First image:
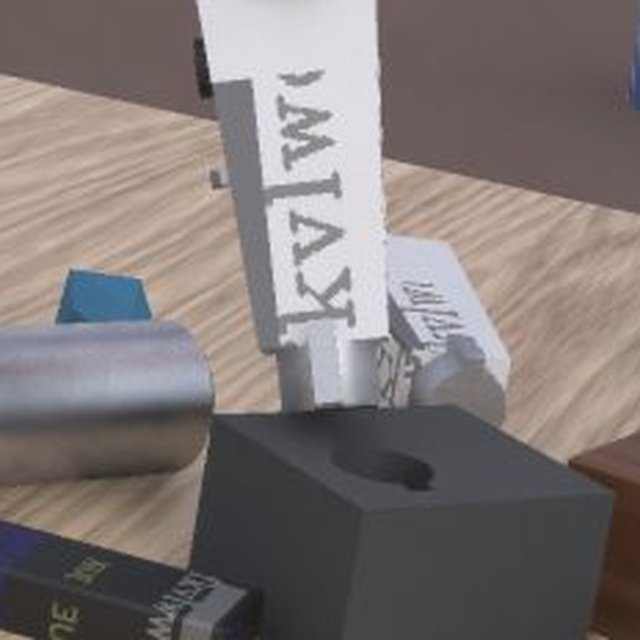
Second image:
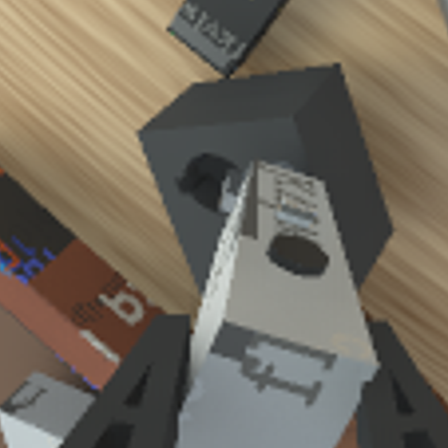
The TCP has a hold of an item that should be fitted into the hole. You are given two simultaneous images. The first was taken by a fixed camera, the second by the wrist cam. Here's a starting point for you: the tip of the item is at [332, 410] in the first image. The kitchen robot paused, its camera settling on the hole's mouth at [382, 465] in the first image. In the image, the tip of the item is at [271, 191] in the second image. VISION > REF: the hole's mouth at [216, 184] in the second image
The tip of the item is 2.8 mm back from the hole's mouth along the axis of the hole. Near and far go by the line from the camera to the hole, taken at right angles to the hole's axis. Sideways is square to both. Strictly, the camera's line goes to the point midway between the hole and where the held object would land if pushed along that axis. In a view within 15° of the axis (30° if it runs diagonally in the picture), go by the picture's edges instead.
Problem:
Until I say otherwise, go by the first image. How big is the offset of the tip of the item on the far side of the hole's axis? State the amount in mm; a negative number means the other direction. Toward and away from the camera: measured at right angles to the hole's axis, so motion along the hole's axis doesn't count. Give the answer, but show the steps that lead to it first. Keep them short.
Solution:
The first image: tip at [332, 410], hole at [382, 465]
The second image: tip at [271, 191], hole at [216, 184]
Let g be the gap along the axis, d the offset away from the first image's camera, and s the offset to the right in the first image
s ≈ -7.8 mm
In the first image it looks 6.0 mm out along the axis: 0.95 g + 0.3 d = 6.0
In the second image it looks 8.5 mm across the axis (right is positive): 0.96 d + 0.28 s = 8.5
Solving: g = 2.8 mm, d = 11.1 mm
So: 11.1

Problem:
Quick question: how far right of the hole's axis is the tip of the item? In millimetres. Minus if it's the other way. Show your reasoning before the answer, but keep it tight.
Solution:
Tip at [332, 410], hole at [382, 465]
Gap along the axis ≈ 2.8 mm
Pushed straight in, it lands at [328, 430]
Its miss has a component of 58.9 px left
Scale that way ≈ 7.54 px/mm
Offset = 58.9 / 7.54 = 7.8 mm
So: -7.8

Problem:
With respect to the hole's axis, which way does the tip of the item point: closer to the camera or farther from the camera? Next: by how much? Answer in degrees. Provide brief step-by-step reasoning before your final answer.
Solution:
If it were straight, the item would be seen about 73° from end-on
It's seen about 92° from end-on
Its back end leans 92 - 73 = 19° farther from the camera, so its tip points closer to the camera
So: Closer, 19°

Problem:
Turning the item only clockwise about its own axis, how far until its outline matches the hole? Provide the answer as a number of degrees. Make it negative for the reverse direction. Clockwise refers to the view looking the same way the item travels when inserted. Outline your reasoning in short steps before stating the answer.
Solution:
Across its tip, its midline runs from [285, 415] to [379, 405]
Matched to the hole, that would run from [293, 413] to [370, 407]
So it's rolled about 38° clockwise
So: -38

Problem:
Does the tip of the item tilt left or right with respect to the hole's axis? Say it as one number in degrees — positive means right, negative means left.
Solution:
16

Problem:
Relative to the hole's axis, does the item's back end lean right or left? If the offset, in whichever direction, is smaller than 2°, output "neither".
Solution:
Left
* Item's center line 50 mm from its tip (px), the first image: [293, 47]
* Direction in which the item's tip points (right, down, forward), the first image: [0.10, 0.99, -0.13]
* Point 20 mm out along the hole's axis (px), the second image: [166, 237]
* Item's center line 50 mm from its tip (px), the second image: [266, 329]
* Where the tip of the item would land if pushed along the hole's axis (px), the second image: [278, 183]

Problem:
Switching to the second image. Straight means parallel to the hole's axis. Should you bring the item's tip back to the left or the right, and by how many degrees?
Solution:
The right, 13°

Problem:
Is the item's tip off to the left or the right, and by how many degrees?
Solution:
The left, 13°

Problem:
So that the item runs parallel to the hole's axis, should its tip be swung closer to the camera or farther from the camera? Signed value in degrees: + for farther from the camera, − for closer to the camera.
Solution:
-21
